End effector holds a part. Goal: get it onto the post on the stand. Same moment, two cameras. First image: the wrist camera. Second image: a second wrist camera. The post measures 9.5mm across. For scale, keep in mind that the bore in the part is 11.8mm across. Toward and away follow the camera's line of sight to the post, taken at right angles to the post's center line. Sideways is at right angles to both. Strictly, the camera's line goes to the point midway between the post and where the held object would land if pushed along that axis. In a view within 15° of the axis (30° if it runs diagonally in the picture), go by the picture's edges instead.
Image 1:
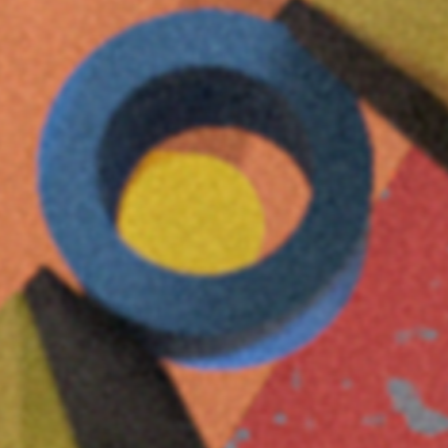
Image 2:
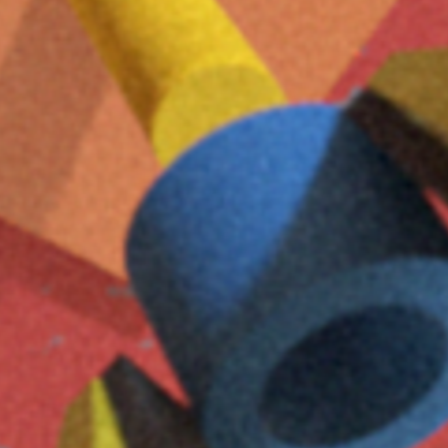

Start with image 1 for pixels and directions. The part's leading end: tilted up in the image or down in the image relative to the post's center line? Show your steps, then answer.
Leading end at (216, 221)
10 mm back along its center line: (206, 183)
If it were straight, that would be at (230, 228)
The difference has a component of 45.2 px up in the image
At about 17.73 px/mm, that's 45.2 / 17.73 = 2.5 mm
Its tail end leans asin(2.5 / 10) = 14° that way, so its leading end points down in the image
=> Down

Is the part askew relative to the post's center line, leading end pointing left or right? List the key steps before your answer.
Leading end at (216, 221)
10 mm back along its center line: (206, 183)
If it were straight, that would be at (230, 228)
The difference has a component of 22.8 px left
At about 17.93 px/mm, that's 22.8 / 17.93 = 1.3 mm
Its tail end leans asin(1.3 / 10) = 7° that way, so its leading end points right
=> Right

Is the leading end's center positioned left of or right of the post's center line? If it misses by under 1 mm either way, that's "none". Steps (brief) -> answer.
Leading end at (216, 221), post at (192, 224)
Gap along the axis ≈ 11.3 mm
Pushed straight on, it lands at (202, 214)
Its miss has a component of 9.9 px right
Scale that way ≈ 15.1 px/mm
Offset = 9.9 / 15.1 = 0.7 mm
=> none

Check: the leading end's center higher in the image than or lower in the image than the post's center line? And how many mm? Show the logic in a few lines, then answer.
Leading end at (216, 221), post at (192, 224)
Gap along the axis ≈ 11.3 mm
Pushed straight on, it lands at (202, 214)
Its miss has a component of 10.8 px up in the image
Scale that way ≈ 14.95 px/mm
Offset = 10.8 / 14.95 = 0.7 mm
=> Higher, 0.7 mm
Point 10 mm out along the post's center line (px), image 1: (203, 231)
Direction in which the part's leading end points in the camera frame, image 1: [0.18, 0.31, 0.93]
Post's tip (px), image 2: (221, 127)
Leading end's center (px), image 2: (261, 216)
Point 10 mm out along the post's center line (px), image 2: (266, 195)
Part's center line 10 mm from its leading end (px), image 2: (327, 330)
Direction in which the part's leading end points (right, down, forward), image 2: [-0.29, -0.63, 0.72]
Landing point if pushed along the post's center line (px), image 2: (211, 137)

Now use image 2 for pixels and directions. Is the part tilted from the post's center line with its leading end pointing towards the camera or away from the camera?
Towards

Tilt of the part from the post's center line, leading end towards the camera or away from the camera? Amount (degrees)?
Towards, 16 deg
